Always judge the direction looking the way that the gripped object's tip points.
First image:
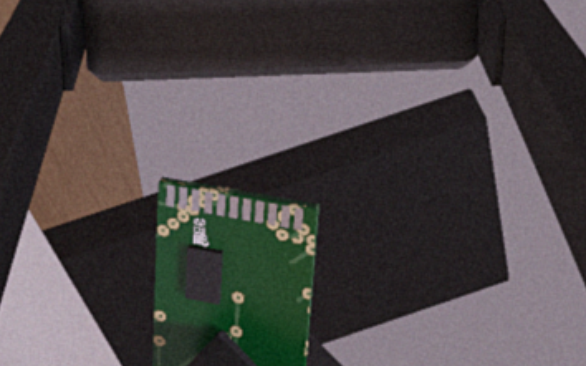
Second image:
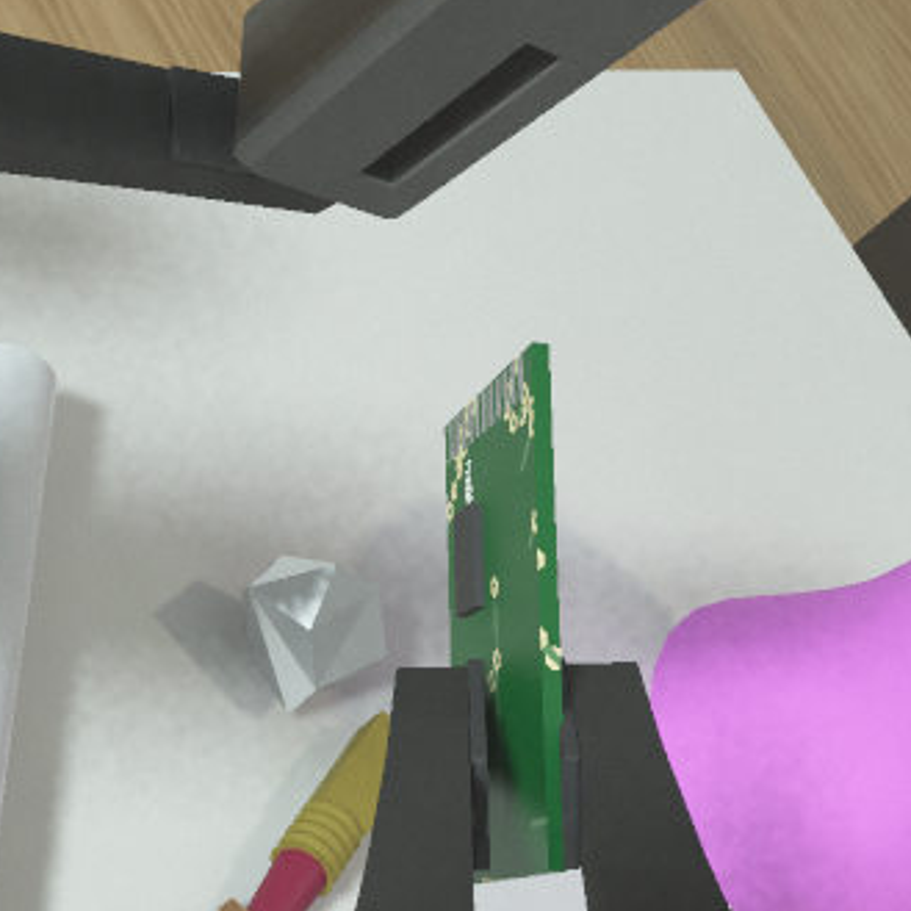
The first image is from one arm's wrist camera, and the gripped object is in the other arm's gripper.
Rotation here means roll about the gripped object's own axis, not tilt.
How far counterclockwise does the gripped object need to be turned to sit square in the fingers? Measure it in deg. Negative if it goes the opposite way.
+17
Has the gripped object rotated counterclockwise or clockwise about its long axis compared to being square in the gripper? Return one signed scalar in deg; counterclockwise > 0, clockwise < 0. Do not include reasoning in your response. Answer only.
-17
